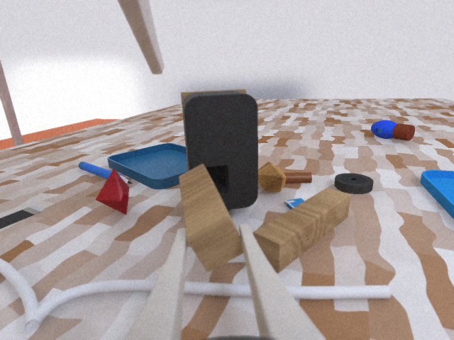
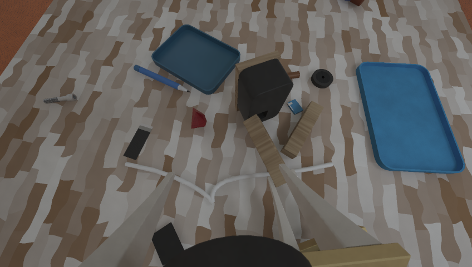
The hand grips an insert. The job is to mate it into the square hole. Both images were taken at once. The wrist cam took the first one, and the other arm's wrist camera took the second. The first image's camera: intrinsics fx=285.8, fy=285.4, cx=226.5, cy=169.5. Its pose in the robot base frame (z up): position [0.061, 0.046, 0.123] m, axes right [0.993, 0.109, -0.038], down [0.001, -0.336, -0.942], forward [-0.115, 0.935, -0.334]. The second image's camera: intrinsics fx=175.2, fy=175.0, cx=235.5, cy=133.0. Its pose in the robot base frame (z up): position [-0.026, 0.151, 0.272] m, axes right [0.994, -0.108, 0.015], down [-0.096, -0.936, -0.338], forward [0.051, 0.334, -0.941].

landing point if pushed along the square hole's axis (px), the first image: (197, 181)

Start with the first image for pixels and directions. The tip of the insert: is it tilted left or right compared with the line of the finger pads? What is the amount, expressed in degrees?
7° left
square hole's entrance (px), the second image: (259, 116)
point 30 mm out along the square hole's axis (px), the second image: (268, 134)

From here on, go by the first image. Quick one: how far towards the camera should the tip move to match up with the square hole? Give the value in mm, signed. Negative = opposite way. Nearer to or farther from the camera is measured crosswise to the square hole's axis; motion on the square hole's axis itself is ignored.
-3.7

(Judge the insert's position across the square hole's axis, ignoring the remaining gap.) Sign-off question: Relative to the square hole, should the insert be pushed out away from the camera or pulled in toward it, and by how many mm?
Out away from the camera, 3.7 mm

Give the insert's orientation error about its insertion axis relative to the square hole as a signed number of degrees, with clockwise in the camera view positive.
-23°

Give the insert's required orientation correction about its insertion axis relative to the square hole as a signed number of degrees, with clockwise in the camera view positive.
23°
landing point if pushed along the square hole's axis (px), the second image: (251, 119)
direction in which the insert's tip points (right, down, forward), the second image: [-0.41, -0.84, 0.35]
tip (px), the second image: (251, 120)
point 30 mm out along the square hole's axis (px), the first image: (220, 195)
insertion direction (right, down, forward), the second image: [-0.39, -0.87, 0.31]
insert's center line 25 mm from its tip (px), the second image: (259, 134)
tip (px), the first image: (197, 181)
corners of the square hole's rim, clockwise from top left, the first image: (198, 167), (228, 164), (229, 192), (200, 195)
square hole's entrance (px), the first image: (214, 180)

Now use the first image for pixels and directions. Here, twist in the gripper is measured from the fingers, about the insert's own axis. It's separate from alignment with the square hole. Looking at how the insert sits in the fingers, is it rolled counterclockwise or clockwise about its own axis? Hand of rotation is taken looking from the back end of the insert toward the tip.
counterclockwise
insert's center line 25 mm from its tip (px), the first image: (200, 192)

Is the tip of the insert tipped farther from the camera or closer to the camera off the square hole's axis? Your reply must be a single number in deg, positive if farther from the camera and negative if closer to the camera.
3

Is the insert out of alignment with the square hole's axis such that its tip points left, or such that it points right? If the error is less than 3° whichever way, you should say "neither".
neither
